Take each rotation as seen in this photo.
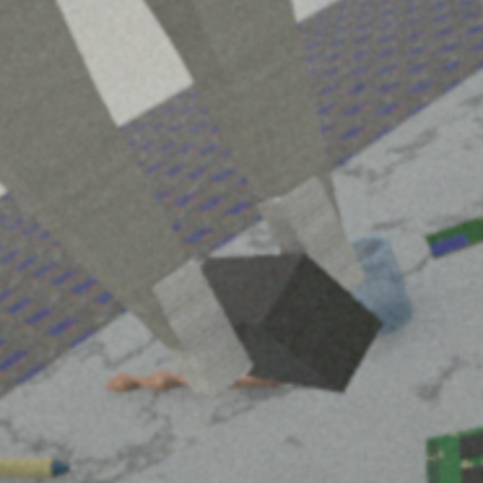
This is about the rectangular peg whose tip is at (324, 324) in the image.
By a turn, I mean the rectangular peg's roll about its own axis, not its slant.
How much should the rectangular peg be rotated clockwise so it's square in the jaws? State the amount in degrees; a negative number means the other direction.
+22
